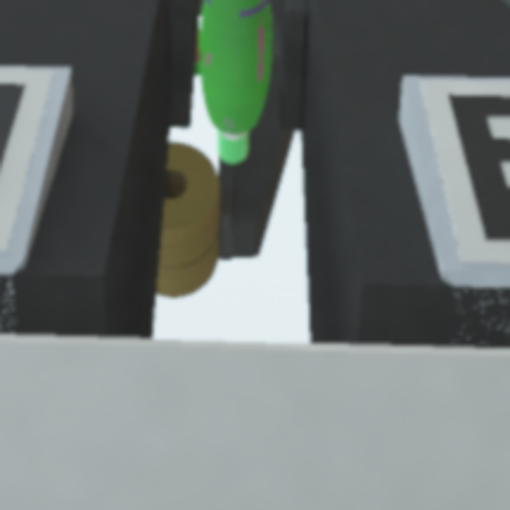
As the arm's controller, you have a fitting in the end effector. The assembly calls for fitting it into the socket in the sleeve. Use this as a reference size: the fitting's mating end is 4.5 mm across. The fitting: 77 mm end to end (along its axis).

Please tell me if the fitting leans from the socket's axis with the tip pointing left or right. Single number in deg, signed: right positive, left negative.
0
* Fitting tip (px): [232, 149]
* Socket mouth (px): [171, 184]
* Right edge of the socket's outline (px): [187, 183]
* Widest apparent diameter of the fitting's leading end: 30 px
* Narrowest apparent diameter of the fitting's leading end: 27 px
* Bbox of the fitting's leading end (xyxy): [217, 136, 247, 163]
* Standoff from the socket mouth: 9 mm
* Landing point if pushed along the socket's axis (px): [231, 180]
